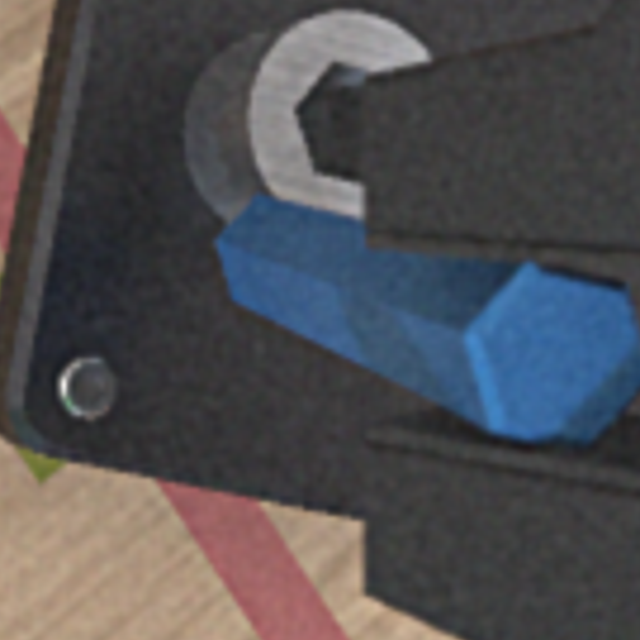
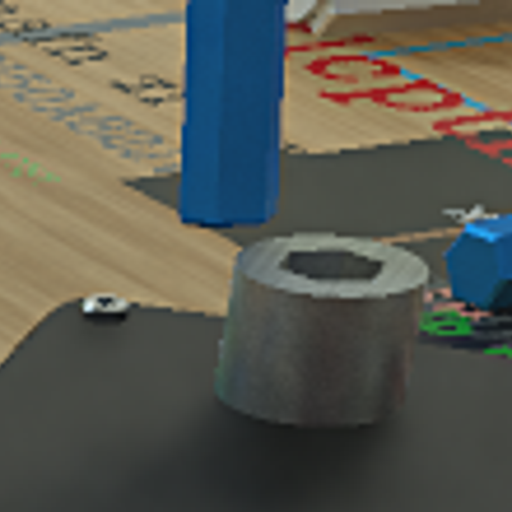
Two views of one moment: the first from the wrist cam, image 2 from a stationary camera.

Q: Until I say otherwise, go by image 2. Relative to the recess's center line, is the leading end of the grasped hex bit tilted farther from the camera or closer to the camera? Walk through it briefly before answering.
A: If it were straight, the grasped hex bit would be seen about 73° from end-on
It's seen about 83° from end-on
Its rear end leans 83 - 73 = 10° farther from the camera, so its leading end points closer to the camera
=> closer
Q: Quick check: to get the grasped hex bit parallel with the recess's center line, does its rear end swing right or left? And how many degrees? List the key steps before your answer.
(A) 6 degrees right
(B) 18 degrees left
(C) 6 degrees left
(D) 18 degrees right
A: Leading end at (227, 222)
10 mm back along its center line: (233, 101)
If it were straight, that would be at (246, 105)
The difference has a component of 13.9 px left
At about 12.13 px/mm, that's 13.9 / 12.13 = 1.1 mm
Its rear end leans asin(1.1 / 10) = 6° that way, so its leading end points right
=> A
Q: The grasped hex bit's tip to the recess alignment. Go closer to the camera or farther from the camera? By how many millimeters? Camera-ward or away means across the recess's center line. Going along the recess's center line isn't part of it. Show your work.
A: Image 2: leading end at (227, 222), recess at (331, 265)
Image 1: leading end at (273, 253), recess at (353, 124)
Let g be the gap along the axis, d the offset away from image 2's camera, and s the offset to the right in image 2
s ≈ -9.1 mm
In image 2 it looks 2.9 mm out along the axis: 0.95 g + 0.31 d = 2.9
In image 1 it looks -6.7 mm out along the axis: 0.49 g - 0.85 d + 0.17 s = -6.7
Solving: g = 0.9 mm, d = 6.6 mm
=> closer, 6.6 mm
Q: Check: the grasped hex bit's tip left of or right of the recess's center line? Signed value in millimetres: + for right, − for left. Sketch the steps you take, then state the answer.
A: Leading end at (227, 222), recess at (331, 265)
Gap along the axis ≈ 0.9 mm
Pushed straight in, it lands at (226, 233)
Its miss has a component of 109.7 px left
Scale that way ≈ 12.12 px/mm
Offset = 109.7 / 12.12 = 9.1 mm
=> -9.1
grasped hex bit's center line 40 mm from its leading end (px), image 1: (525, 343)
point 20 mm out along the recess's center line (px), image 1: (524, 94)
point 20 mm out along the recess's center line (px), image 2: (373, 23)
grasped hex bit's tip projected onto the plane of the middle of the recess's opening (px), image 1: (267, 253)
